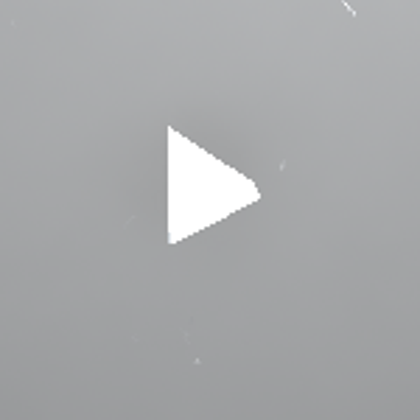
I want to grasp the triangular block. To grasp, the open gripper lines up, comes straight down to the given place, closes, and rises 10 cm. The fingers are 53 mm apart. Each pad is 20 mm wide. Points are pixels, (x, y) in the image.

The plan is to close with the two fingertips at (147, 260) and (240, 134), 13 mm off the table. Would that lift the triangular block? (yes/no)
yes
